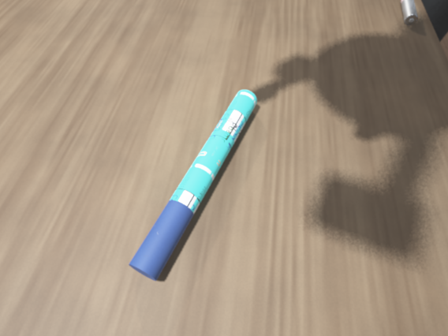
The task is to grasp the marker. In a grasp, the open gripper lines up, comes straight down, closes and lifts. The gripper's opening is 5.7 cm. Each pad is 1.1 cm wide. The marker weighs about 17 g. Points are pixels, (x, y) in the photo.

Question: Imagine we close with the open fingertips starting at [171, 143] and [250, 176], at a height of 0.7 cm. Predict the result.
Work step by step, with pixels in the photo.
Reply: Way in: clear.
The fingers overlap it by 0.9 cm from their tips.
Width at the pads: 1.5 cm
Once gripped, the pads press on it head-on.
Weight: about 17 g
Center of mass: [204, 169], 0.9 cm horizontally from the middle of where it's gripped
The pads can hold that.
Answer: It's held firmly, and lifts cleanly.
